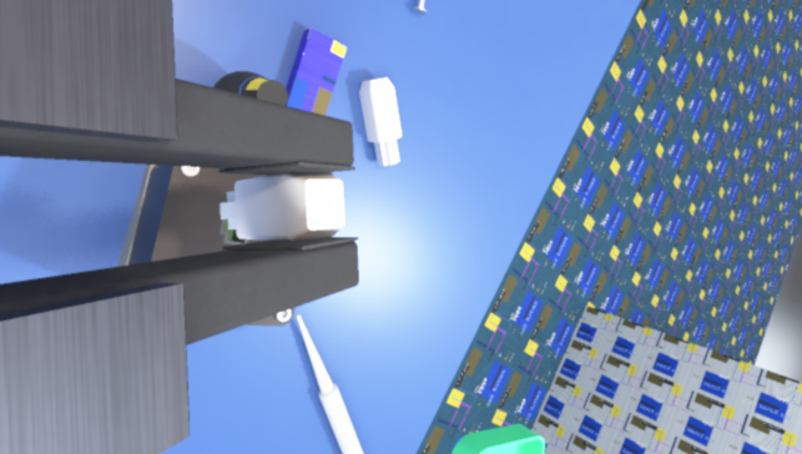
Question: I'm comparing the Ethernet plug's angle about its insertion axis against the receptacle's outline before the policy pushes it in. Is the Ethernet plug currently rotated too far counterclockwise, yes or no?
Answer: Yes.
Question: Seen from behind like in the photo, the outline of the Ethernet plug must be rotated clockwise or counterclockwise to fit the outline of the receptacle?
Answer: clockwise
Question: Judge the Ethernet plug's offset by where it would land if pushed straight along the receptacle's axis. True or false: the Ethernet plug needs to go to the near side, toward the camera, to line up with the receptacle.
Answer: False
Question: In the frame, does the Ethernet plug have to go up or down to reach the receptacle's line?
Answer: It has to go down in the frame.
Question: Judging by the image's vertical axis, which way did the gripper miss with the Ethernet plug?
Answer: Up
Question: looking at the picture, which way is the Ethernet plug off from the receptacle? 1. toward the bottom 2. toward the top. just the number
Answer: 2
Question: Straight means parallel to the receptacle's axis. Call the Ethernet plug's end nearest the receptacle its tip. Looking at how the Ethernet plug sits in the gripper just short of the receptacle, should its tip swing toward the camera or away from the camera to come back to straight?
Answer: Its tip should swing 3° away from the camera.
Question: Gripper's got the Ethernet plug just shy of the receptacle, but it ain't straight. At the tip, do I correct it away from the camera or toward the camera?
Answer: Away
